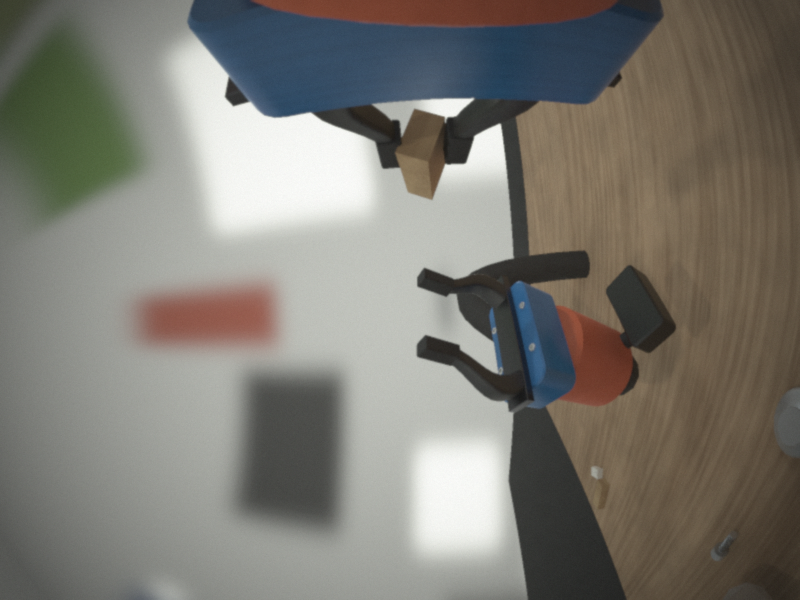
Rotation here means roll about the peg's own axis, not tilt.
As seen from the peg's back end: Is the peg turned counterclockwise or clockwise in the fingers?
Clockwise
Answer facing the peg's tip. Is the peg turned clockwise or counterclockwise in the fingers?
Counterclockwise
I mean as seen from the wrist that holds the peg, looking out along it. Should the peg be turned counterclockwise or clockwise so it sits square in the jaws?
Counterclockwise
